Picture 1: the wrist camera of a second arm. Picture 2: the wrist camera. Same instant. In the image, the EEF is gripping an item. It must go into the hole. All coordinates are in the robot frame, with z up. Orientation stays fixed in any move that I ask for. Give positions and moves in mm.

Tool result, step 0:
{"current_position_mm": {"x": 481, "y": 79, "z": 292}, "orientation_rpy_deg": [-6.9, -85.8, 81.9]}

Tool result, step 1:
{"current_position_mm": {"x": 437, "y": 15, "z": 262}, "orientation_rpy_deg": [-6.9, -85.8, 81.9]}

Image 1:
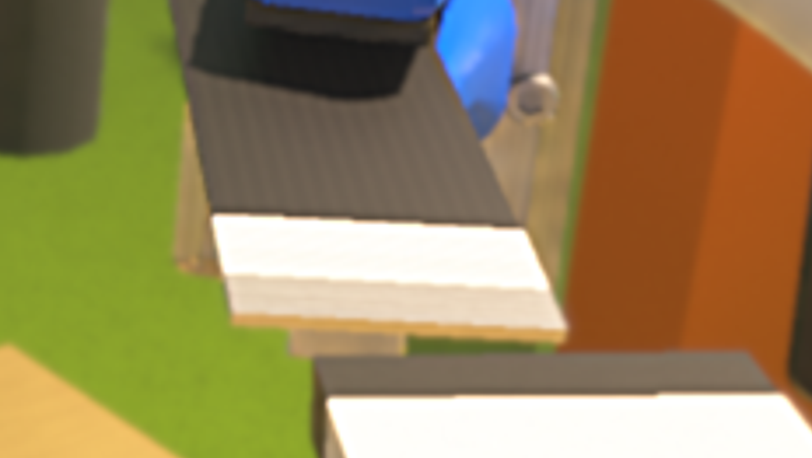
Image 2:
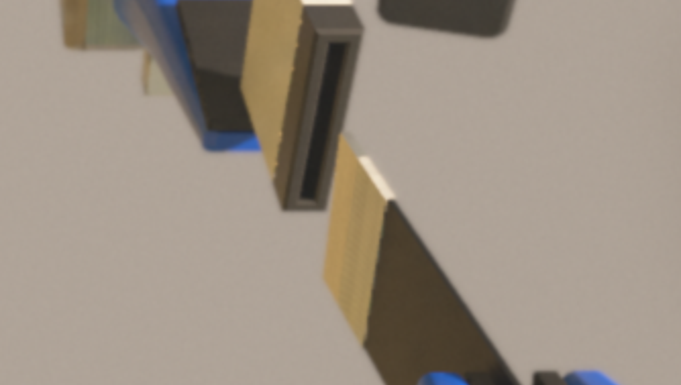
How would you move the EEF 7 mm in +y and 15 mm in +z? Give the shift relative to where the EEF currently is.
{"x": 0, "y": 7, "z": 15}
